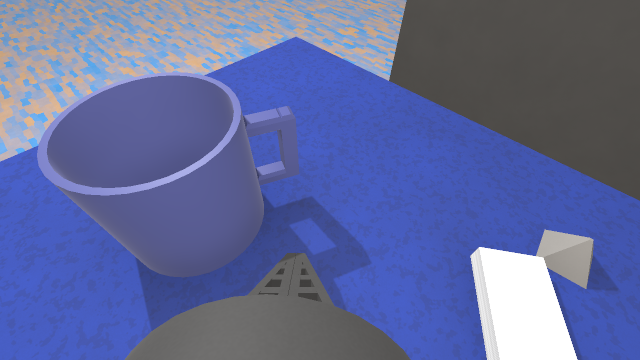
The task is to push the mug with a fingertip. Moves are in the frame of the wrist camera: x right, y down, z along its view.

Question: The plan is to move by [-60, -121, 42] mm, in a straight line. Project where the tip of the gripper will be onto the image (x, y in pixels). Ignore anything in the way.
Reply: [208, 57]

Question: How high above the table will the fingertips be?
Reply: 76 mm

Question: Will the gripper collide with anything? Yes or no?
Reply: Yes

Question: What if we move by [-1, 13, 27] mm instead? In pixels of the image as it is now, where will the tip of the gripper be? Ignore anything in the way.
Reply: [297, 270]
